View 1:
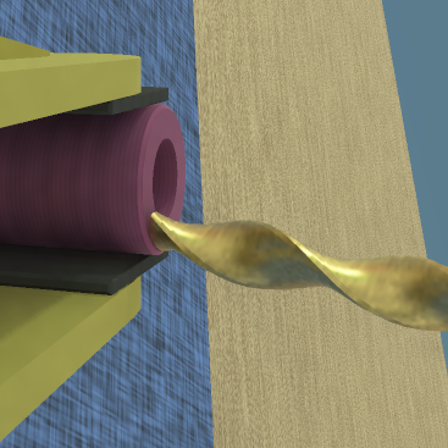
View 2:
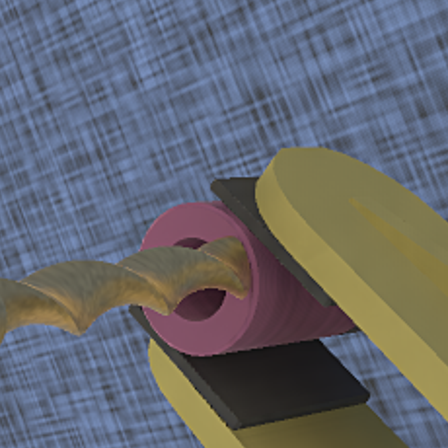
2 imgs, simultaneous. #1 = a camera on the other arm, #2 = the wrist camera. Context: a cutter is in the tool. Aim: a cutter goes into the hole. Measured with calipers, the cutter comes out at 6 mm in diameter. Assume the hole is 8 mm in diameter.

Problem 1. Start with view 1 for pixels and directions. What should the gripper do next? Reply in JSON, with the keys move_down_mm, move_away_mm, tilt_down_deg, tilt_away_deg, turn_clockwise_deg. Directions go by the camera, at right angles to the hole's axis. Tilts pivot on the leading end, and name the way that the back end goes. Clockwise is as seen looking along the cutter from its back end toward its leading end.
{"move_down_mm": -5.0, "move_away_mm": 2.3, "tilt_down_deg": -8, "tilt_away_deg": 8, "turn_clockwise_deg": 0}
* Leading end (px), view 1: [159, 231]
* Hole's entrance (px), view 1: [165, 179]
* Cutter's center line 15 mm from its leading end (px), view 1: [309, 267]
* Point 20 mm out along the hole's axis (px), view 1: [372, 189]
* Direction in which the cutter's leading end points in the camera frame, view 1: [-0.87, -0.12, 0.47]
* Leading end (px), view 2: [236, 267]
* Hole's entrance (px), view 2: [193, 279]
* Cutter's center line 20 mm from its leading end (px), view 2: [133, 287]
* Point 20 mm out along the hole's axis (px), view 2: [51, 294]
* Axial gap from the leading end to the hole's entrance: 0.4 mm
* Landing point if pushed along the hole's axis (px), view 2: [239, 266]
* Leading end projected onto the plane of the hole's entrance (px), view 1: [155, 231]
